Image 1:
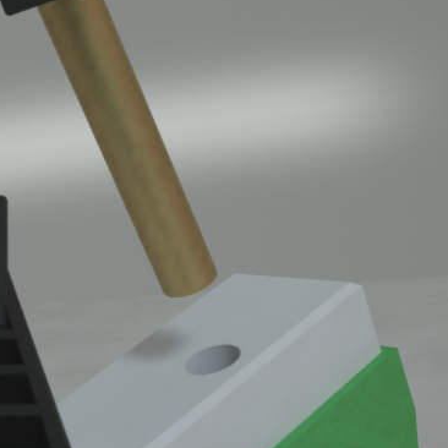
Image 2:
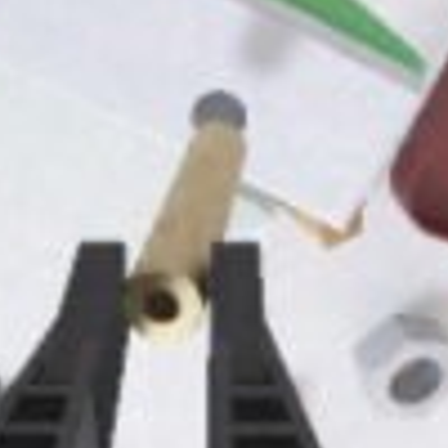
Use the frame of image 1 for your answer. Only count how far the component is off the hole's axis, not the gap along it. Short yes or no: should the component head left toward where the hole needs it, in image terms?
Yes

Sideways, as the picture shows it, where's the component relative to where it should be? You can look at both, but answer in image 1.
Too far right

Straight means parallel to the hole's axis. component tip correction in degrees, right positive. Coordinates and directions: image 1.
-3

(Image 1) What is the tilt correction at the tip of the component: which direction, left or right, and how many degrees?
Left, 3°

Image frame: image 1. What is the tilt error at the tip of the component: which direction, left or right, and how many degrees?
Right, 3°

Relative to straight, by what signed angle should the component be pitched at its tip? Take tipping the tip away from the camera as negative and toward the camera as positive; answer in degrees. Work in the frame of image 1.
+5°
